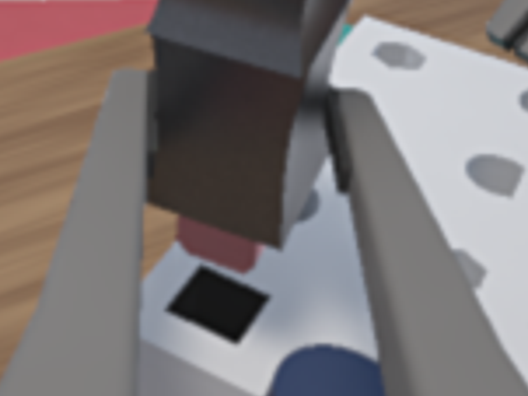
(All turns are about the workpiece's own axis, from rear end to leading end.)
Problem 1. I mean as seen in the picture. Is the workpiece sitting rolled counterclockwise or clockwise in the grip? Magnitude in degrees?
22° clockwise
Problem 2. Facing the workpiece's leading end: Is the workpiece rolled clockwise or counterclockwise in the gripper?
Counterclockwise
